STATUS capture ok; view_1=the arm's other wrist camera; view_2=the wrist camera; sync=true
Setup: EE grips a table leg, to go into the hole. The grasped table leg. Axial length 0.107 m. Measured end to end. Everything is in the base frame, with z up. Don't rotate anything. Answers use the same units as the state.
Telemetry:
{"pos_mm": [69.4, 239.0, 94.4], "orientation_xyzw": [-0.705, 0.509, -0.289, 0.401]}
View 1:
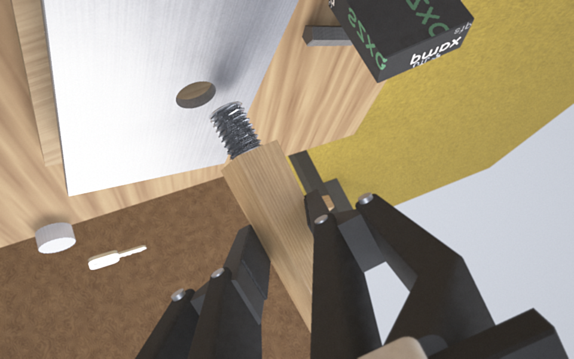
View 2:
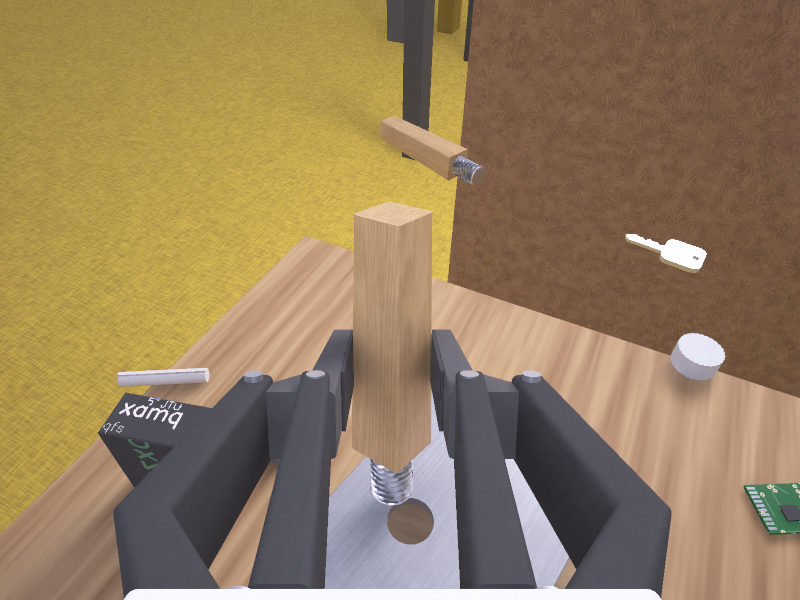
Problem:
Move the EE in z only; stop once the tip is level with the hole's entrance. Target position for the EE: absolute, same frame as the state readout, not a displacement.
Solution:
[69.4, 239.0, 86.7]
